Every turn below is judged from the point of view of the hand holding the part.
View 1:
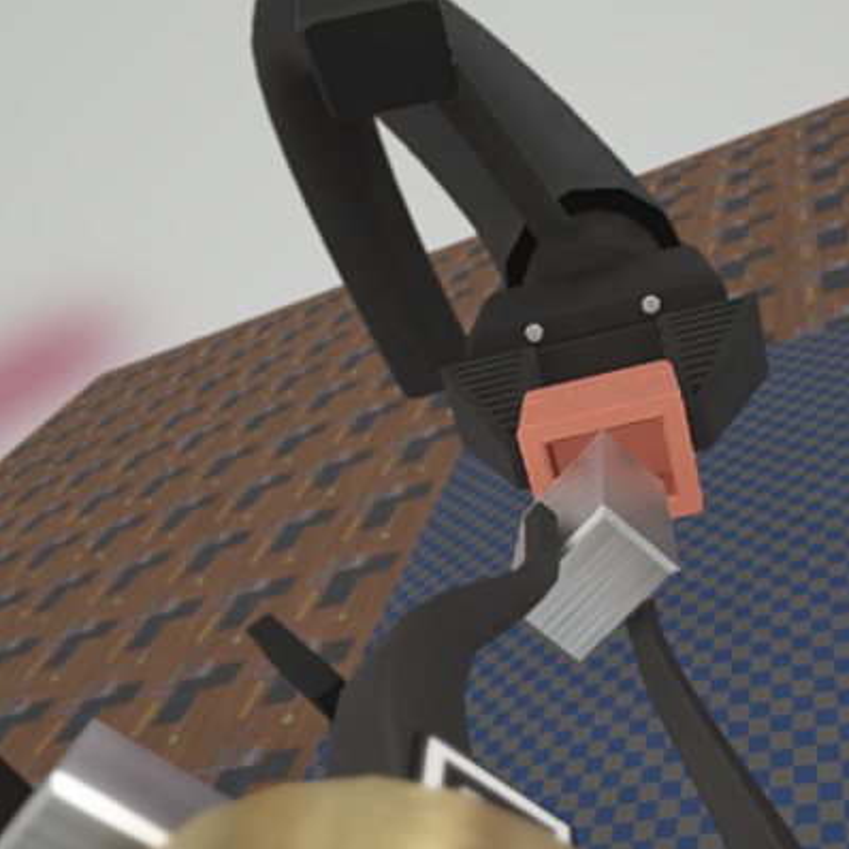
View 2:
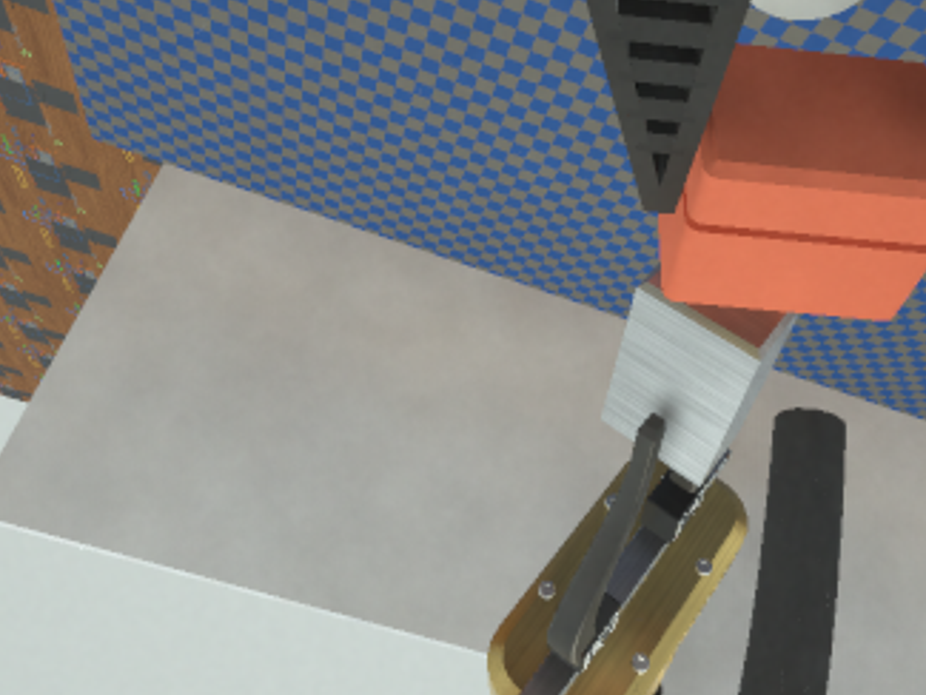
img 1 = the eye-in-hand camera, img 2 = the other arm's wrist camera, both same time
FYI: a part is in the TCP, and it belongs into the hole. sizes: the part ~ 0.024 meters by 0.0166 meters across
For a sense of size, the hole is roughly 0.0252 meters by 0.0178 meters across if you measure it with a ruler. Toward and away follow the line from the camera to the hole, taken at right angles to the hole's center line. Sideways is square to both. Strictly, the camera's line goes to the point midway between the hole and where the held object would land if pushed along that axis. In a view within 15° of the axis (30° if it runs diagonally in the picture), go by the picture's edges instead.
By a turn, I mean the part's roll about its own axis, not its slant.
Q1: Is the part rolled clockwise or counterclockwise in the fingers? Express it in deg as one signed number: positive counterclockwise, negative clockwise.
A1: 0
